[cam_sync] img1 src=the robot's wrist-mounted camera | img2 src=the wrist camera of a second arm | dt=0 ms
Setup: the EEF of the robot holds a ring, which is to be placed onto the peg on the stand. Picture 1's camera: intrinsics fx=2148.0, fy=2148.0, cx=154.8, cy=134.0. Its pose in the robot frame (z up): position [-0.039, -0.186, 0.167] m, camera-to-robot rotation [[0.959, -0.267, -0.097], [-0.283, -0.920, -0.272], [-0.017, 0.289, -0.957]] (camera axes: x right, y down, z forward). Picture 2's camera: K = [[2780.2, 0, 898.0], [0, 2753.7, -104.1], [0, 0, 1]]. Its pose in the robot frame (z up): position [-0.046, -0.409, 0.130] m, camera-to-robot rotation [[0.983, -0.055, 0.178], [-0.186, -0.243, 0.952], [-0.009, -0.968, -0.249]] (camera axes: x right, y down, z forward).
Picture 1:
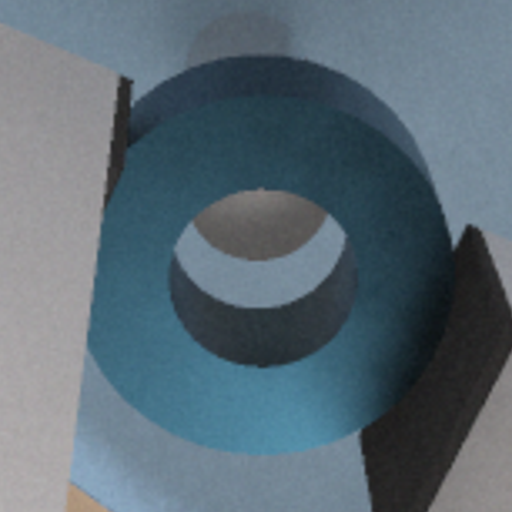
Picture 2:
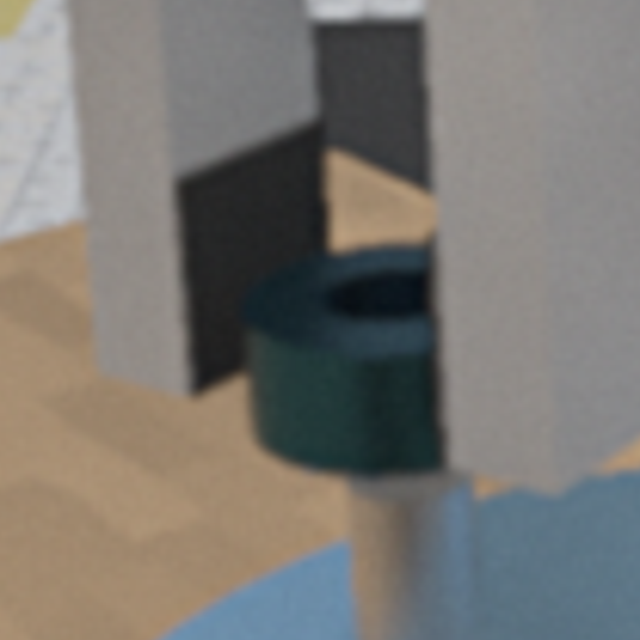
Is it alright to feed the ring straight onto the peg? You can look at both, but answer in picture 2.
Yes. It's lined up and straight, so slide it straight on.
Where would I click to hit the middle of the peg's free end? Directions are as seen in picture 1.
[258, 191]
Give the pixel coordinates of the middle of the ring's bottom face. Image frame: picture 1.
[258, 225]
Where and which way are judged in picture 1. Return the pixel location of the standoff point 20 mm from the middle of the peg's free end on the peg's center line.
[269, 312]
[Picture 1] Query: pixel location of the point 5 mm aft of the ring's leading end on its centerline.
[260, 254]
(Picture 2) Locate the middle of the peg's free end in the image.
[409, 473]
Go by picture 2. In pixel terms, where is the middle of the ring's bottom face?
[402, 415]
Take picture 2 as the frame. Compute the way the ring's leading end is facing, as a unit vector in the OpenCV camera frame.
[0.01, 0.97, 0.24]
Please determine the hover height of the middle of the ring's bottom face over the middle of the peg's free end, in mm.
4.8
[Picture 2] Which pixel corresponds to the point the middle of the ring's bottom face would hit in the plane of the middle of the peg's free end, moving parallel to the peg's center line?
[406, 477]
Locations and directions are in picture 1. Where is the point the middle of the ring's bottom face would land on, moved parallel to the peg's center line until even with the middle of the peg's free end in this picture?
[256, 200]
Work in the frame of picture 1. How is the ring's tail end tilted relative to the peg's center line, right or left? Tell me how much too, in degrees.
0.0°
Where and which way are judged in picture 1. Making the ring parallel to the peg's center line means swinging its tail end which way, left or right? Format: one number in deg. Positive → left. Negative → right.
0.0
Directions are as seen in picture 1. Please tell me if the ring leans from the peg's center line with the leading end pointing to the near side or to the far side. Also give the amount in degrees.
0.3° to the far side
